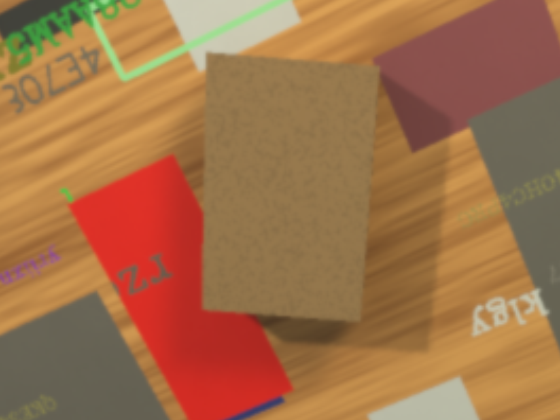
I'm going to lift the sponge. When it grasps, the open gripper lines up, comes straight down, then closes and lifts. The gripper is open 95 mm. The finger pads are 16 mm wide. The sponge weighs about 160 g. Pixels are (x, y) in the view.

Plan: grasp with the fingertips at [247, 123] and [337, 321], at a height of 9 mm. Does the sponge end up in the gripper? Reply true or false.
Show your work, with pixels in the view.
Way in: a finger hits the sponge at [220, 130].
Answer: false
